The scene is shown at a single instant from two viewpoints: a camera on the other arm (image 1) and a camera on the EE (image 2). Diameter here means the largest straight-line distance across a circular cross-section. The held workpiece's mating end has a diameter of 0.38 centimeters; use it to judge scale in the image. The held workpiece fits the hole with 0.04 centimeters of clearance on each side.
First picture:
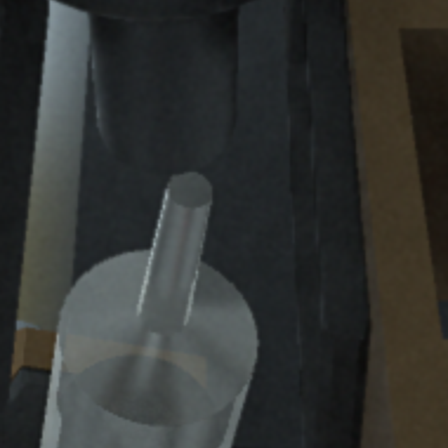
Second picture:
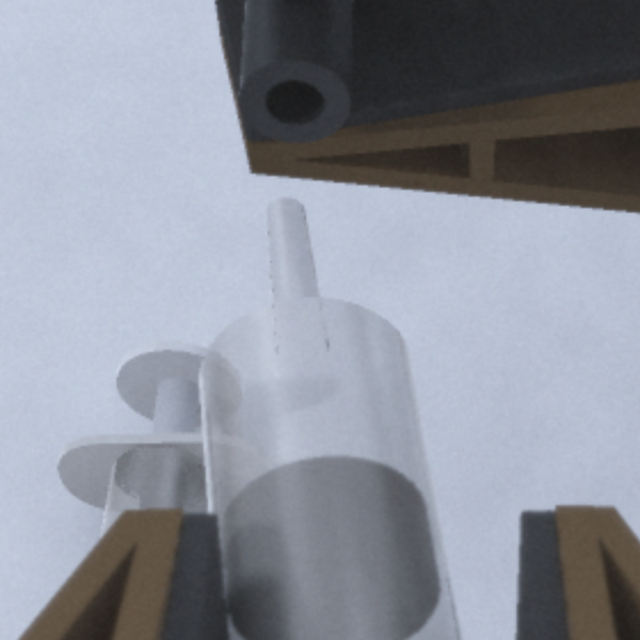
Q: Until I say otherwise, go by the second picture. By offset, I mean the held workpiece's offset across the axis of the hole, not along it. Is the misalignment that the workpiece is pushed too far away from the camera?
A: Yes

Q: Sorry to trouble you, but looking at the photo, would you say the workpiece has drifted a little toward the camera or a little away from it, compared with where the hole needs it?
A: away

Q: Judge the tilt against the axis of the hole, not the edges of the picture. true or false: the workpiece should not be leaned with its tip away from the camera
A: true

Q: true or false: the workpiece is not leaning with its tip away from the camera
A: false

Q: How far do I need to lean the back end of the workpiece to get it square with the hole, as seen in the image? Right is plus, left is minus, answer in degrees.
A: -6°
